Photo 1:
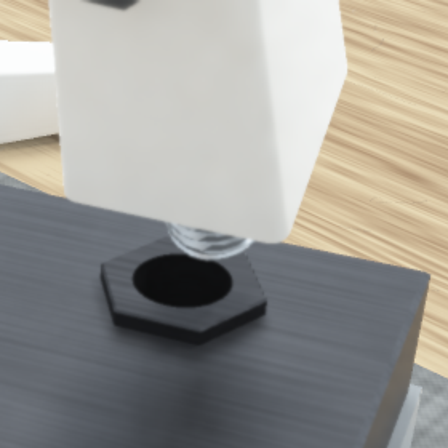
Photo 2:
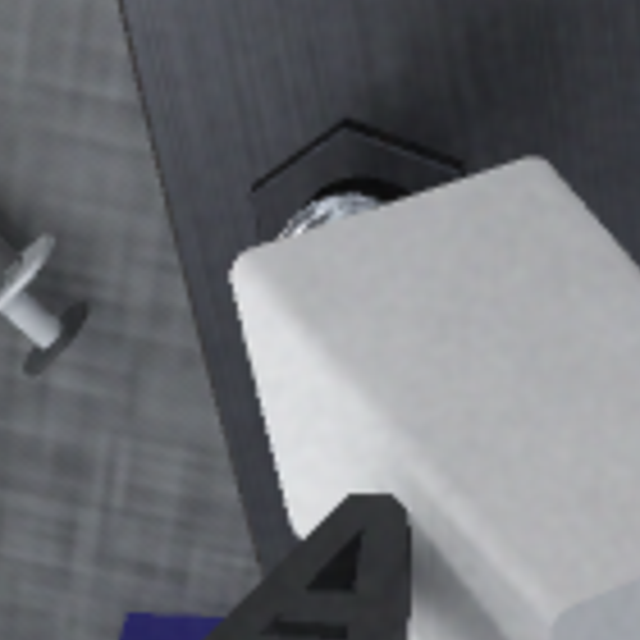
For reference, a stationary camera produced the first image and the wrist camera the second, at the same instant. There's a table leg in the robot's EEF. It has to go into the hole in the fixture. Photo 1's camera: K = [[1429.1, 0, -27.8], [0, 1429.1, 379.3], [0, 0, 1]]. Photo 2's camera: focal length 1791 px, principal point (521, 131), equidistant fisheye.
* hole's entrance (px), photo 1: (182, 280)
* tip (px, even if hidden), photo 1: (215, 221)
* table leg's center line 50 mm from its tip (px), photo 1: (192, 4)
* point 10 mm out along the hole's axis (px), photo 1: (186, 227)
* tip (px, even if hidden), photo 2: (337, 257)
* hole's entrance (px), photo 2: (364, 239)
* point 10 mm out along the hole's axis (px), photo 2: (357, 283)
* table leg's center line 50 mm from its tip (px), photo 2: (534, 480)
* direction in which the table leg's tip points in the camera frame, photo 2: [-0.43, -0.33, 0.84]
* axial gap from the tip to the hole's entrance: 11.5 mm
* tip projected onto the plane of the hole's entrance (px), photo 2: (347, 208)
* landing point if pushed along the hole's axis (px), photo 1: (210, 281)
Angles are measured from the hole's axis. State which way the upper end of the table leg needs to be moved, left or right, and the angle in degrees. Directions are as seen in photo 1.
Right, 6 degrees
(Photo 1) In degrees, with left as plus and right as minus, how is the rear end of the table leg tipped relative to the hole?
+6°
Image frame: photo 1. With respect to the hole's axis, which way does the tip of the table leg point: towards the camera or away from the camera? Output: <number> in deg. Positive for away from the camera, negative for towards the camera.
+26
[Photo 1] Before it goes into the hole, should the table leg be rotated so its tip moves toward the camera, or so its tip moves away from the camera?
It should be rotated so its tip moves toward the camera.
